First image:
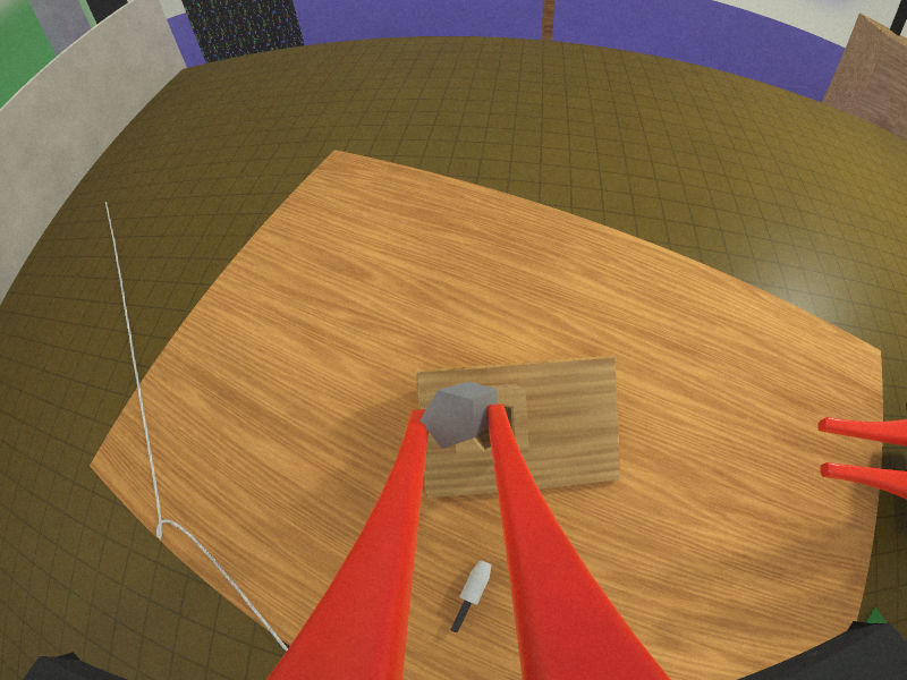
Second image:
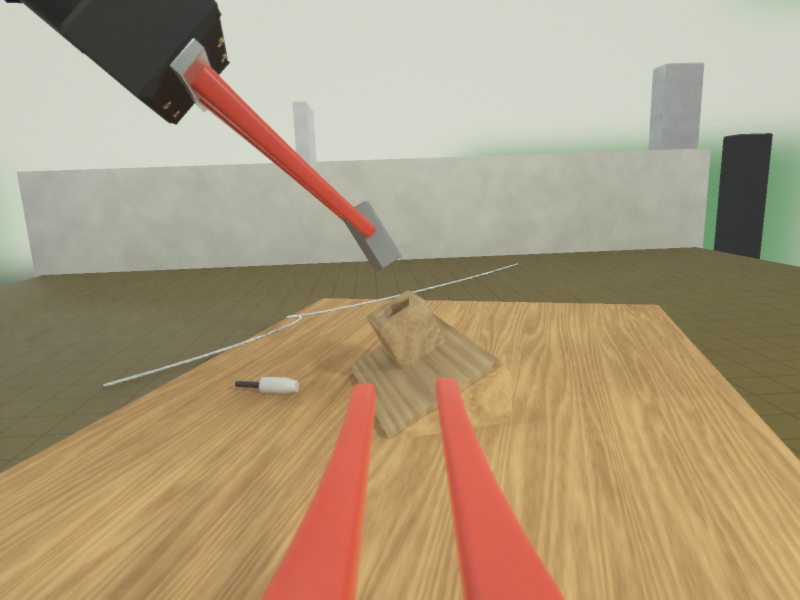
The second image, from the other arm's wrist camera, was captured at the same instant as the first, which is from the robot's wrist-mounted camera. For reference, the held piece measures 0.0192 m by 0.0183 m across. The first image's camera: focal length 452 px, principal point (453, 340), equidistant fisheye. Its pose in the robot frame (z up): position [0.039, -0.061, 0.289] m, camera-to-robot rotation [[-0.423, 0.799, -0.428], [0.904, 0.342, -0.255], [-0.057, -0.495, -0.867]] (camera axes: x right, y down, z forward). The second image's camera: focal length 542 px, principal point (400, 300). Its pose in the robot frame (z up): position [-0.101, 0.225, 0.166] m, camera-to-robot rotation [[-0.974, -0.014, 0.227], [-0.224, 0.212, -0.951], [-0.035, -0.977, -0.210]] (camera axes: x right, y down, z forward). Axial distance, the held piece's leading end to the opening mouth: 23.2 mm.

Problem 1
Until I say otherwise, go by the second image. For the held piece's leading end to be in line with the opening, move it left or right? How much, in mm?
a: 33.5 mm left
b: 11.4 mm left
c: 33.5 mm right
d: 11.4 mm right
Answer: b
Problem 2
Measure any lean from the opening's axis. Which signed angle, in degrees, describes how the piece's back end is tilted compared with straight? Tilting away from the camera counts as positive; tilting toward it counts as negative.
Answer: +15°
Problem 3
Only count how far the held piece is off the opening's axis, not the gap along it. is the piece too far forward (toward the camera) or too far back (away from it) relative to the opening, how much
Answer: too far back, 7.4 mm
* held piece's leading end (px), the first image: (477, 404)
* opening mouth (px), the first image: (491, 425)
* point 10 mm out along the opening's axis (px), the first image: (492, 428)
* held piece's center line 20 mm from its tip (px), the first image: (464, 411)
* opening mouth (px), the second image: (393, 308)
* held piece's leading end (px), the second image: (389, 264)
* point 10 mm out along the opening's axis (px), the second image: (385, 294)
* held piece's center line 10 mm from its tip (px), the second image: (381, 249)
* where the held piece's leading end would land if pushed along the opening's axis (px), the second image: (407, 296)
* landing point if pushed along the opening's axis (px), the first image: (476, 399)
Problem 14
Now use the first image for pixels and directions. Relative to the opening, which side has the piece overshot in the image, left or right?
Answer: Left
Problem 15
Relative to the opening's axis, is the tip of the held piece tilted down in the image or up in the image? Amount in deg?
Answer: 1° up
